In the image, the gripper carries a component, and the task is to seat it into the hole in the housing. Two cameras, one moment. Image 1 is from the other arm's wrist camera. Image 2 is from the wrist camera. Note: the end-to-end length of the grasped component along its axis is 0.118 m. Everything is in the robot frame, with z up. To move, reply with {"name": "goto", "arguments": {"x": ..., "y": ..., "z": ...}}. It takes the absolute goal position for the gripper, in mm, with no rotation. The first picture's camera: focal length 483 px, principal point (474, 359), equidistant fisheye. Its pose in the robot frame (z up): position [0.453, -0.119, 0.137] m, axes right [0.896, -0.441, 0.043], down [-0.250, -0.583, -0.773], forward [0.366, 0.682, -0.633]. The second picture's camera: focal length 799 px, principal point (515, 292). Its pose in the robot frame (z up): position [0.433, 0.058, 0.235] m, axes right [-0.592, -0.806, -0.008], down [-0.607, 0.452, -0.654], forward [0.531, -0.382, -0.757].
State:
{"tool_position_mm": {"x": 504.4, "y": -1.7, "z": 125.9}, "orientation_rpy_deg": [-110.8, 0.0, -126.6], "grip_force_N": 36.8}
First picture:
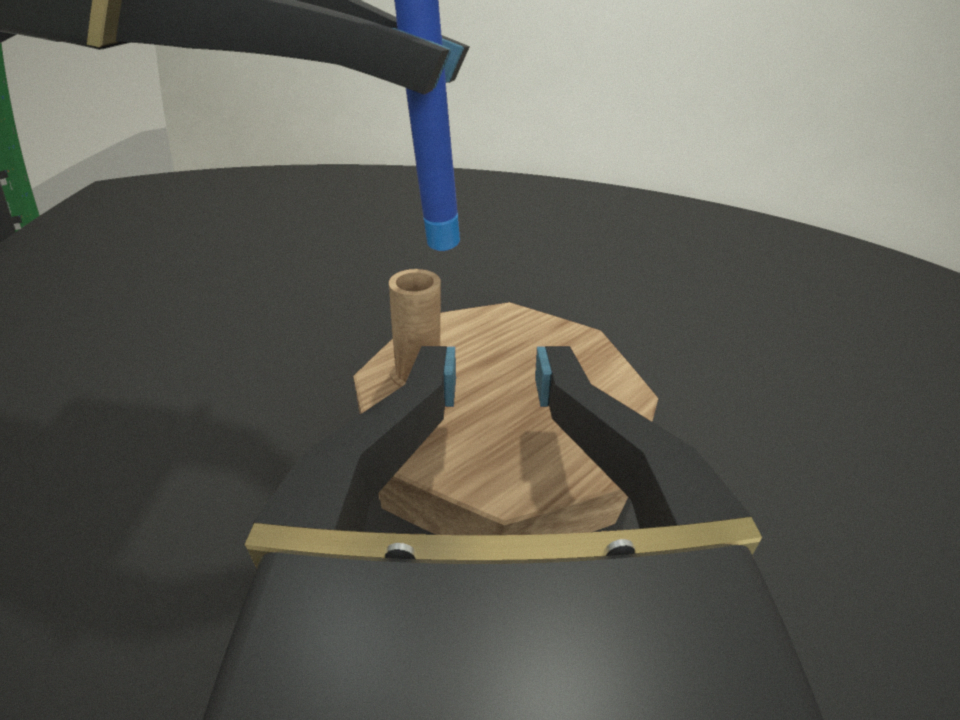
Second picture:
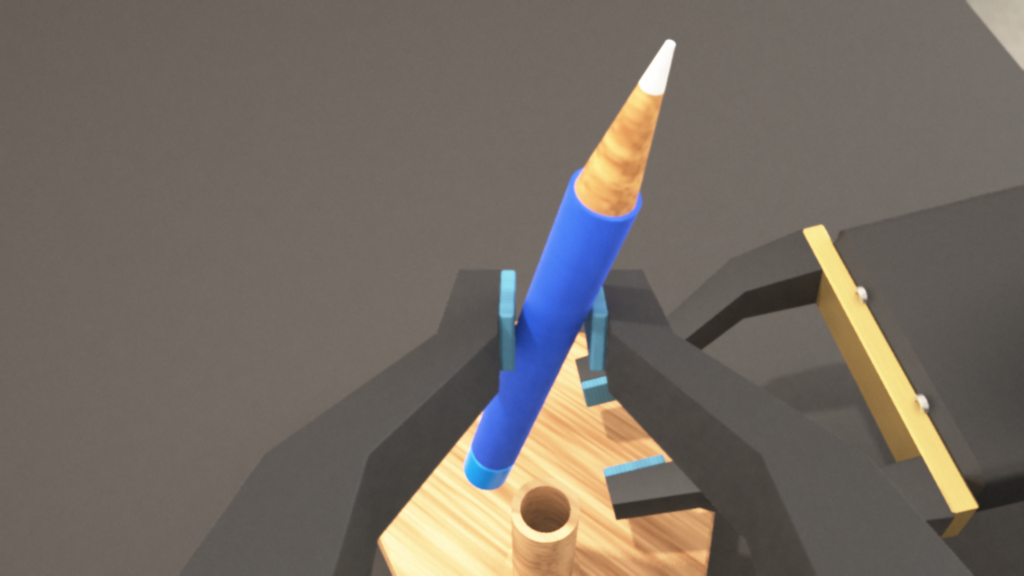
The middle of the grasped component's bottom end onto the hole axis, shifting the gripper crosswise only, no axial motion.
{"name": "goto", "arguments": {"x": 491.5, "y": -9.3, "z": 125.9}}
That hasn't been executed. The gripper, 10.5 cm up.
{"name": "goto", "arguments": {"x": 504.4, "y": -1.7, "z": 230.9}}
